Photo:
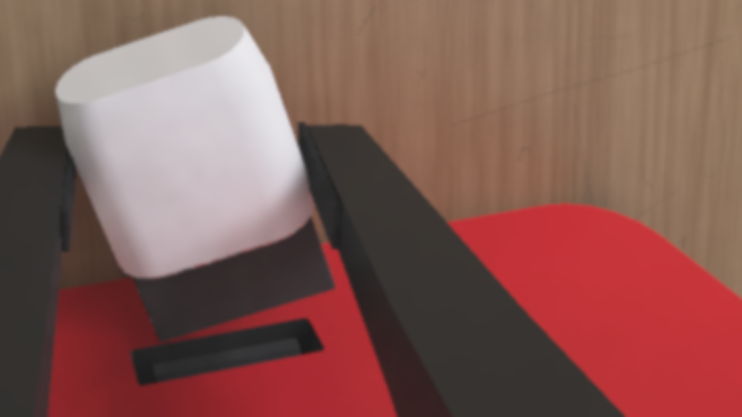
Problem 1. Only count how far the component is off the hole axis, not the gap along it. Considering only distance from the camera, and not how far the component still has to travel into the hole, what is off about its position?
It is too far from the camera
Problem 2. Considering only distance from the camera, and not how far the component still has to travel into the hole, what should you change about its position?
Move it closer to the camera
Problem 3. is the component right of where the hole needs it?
yes
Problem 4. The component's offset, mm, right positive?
3 mm
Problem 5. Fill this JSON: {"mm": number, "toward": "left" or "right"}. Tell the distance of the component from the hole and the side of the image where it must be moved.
{"mm": 3, "toward": "left"}
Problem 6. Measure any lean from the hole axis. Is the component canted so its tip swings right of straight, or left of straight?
Right
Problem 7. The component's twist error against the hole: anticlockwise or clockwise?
The twist error is clockwise.
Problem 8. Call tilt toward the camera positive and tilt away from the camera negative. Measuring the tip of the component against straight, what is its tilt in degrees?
-6°
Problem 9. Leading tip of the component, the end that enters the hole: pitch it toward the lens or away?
Toward the lens
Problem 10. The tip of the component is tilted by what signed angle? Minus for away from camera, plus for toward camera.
-6°
